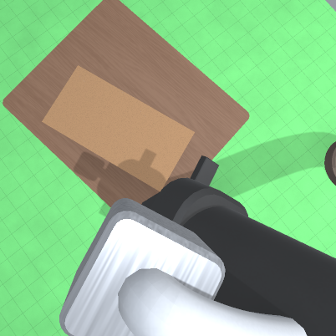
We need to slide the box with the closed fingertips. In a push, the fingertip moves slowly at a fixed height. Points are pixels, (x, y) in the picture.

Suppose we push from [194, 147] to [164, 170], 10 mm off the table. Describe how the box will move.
It slides, and turns clockwise by about 10° (seen from above).
